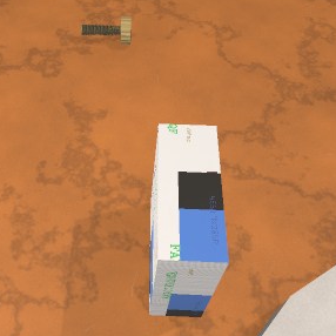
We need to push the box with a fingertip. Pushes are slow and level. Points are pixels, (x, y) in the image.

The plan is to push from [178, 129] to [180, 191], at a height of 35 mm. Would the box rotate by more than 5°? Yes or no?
No
